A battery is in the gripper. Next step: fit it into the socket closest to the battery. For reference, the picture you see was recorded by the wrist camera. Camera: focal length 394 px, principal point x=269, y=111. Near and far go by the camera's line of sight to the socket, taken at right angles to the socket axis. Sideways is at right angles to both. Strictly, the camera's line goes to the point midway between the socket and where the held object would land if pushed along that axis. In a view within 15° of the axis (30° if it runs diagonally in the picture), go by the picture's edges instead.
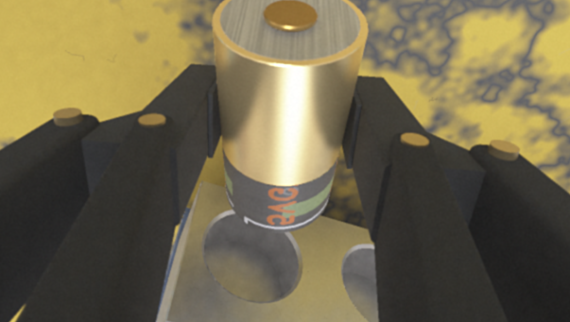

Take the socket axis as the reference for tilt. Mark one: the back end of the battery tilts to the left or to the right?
left
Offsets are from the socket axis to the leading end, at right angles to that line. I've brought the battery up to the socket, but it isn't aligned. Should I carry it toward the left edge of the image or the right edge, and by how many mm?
The right edge, 3.3 mm
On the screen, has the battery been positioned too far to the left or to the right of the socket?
It has been positioned too far to the left.
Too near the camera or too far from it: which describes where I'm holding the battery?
Too far from it.
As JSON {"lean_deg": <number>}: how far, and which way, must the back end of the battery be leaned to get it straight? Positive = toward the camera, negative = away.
{"lean_deg": -17}
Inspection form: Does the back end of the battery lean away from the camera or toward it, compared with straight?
The back end leans 17° toward the camera.
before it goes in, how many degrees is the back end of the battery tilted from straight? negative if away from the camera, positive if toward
+17°
